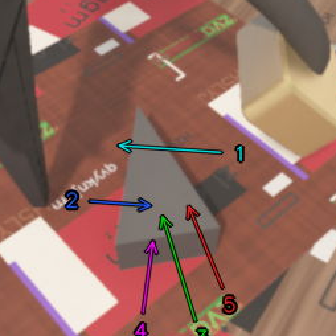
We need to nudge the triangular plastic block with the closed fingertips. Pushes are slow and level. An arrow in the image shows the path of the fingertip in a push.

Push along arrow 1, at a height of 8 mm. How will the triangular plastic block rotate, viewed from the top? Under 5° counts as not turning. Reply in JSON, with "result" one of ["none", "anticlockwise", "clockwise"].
{"result": "anticlockwise"}
